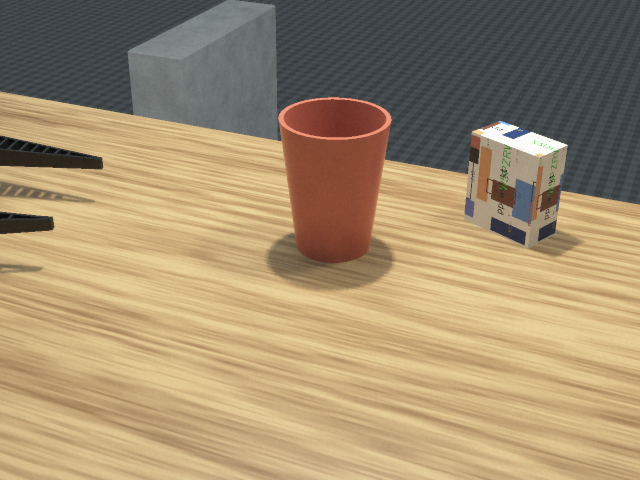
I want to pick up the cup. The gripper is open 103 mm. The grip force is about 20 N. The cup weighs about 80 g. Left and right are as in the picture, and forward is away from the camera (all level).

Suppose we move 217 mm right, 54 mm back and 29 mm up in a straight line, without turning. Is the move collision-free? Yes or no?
No
